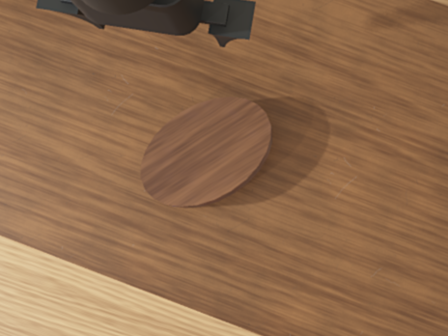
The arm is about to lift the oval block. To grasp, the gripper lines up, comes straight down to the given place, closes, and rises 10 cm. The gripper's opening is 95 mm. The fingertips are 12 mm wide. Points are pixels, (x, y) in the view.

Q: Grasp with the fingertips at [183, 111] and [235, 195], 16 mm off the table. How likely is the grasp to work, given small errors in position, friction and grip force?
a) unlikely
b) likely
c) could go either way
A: b
